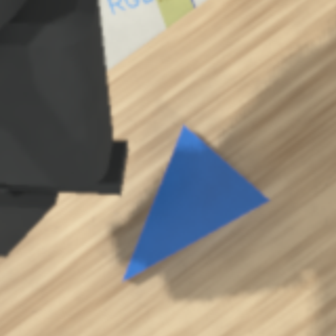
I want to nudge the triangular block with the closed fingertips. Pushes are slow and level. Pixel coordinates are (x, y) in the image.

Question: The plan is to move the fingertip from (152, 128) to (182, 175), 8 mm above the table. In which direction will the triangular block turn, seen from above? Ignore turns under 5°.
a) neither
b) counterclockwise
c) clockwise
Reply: c
